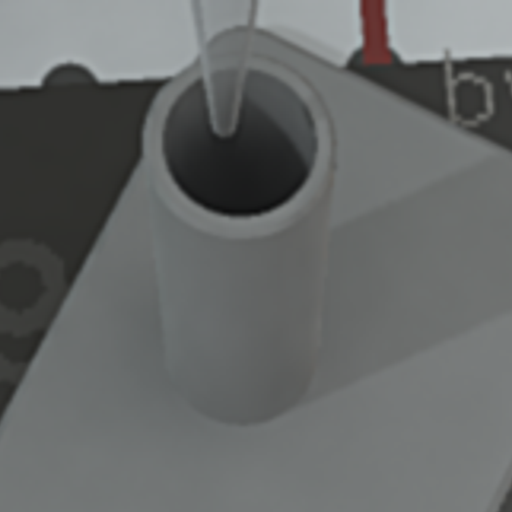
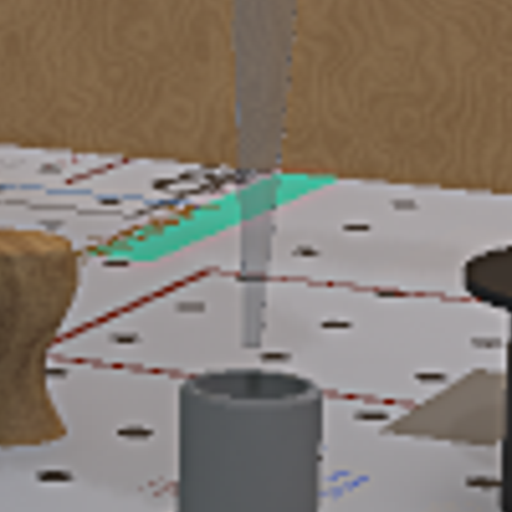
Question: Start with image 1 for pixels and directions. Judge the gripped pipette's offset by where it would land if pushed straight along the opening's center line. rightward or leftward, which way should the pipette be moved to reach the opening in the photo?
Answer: rightward
